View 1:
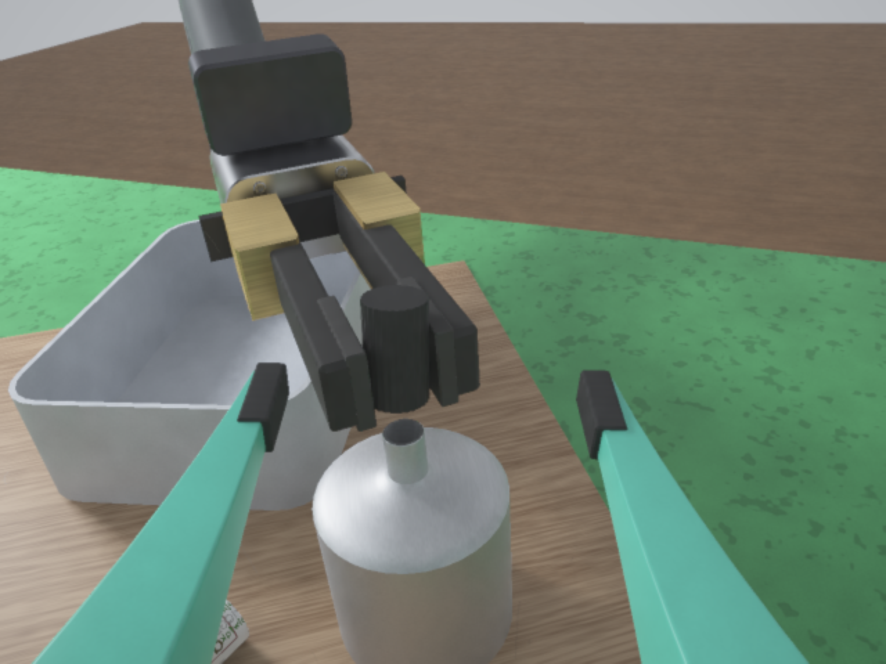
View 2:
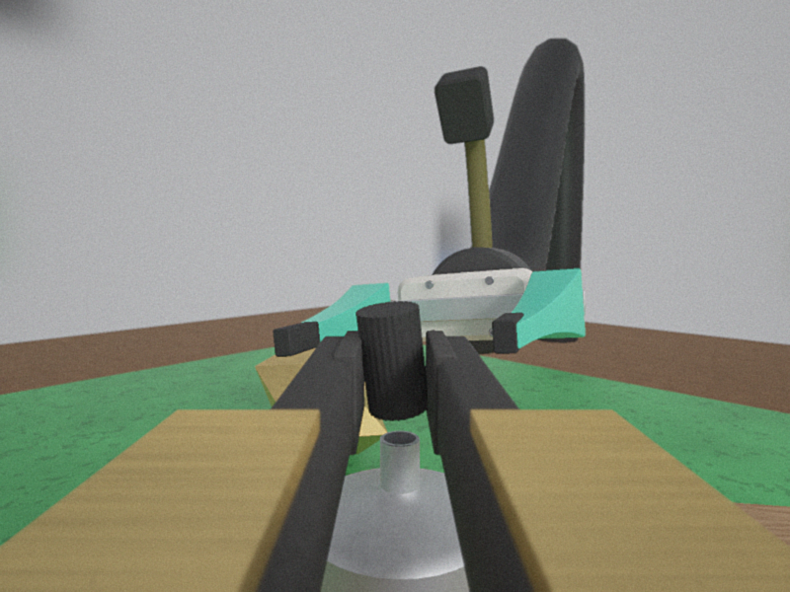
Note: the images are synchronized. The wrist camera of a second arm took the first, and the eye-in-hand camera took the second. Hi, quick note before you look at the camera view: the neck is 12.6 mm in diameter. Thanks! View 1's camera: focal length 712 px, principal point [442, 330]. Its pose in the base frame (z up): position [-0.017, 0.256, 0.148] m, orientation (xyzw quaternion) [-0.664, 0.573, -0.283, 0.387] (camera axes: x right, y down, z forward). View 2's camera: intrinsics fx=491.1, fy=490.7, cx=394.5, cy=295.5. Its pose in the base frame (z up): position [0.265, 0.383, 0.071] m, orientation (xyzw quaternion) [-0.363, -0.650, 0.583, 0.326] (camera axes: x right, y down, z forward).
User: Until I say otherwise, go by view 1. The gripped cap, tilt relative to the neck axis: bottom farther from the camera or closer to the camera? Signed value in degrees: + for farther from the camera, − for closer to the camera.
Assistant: -7.3
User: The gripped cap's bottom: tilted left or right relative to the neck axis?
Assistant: left
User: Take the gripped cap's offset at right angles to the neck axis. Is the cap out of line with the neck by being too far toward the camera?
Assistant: No
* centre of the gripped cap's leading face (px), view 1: [397, 396]
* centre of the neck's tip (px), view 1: [403, 431]
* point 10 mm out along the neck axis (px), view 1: [399, 405]
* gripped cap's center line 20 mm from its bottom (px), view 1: [395, 334]
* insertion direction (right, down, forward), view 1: [0.07, 0.84, 0.54]
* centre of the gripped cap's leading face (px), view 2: [398, 406]
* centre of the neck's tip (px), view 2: [399, 437]
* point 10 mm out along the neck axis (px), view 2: [399, 407]
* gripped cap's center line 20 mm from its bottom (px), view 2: [391, 345]
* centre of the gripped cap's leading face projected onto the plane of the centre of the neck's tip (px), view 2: [398, 441]
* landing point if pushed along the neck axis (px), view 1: [401, 425]
